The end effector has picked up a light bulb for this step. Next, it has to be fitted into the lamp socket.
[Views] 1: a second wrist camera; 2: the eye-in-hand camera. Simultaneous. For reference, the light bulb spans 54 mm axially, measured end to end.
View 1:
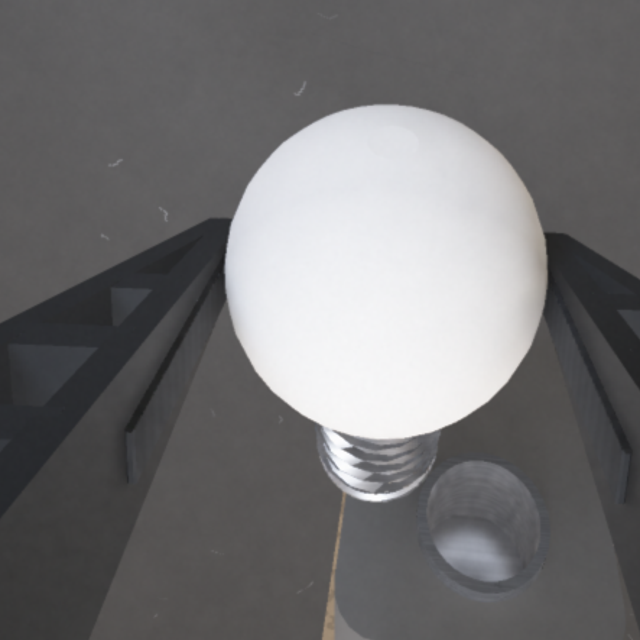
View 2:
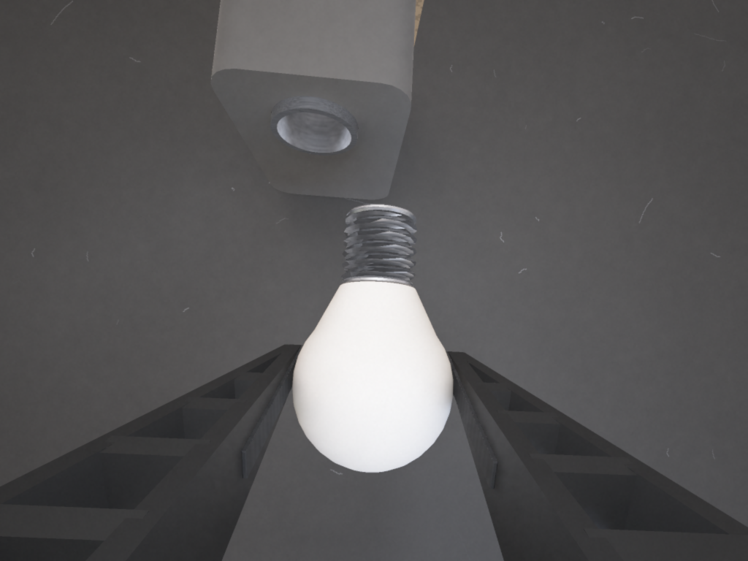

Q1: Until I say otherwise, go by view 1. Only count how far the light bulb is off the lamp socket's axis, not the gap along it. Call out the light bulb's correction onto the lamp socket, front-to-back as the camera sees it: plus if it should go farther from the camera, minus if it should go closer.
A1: +3.2 mm
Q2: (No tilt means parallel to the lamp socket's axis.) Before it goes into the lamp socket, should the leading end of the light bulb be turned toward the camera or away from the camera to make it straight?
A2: toward
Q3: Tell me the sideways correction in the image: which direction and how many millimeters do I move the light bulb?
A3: Right, 16.8 mm
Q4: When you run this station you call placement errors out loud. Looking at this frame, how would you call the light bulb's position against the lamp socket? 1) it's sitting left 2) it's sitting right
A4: 1
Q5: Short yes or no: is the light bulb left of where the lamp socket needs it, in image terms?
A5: Yes
